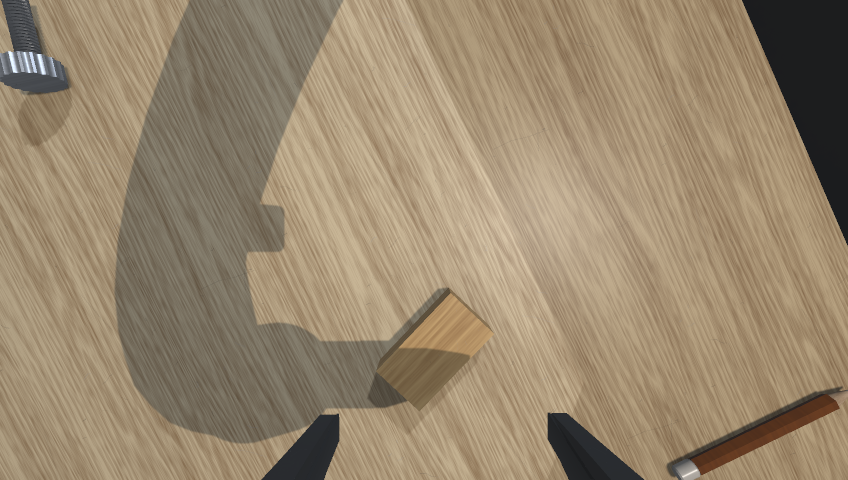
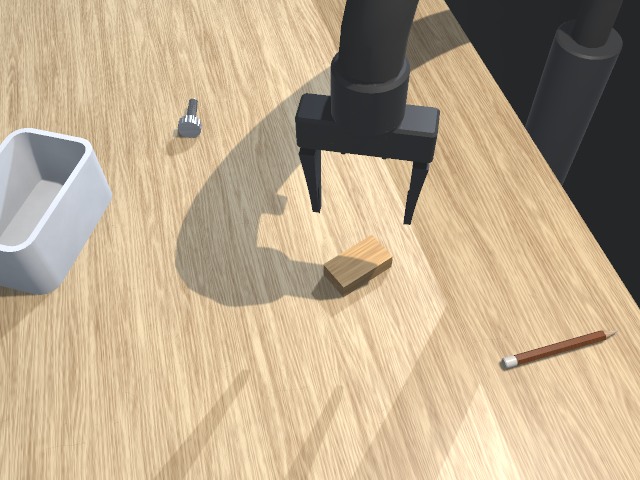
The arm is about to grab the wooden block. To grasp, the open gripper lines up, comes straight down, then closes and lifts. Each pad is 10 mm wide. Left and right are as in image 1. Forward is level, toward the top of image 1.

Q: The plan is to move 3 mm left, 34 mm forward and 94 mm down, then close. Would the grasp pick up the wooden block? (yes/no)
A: no
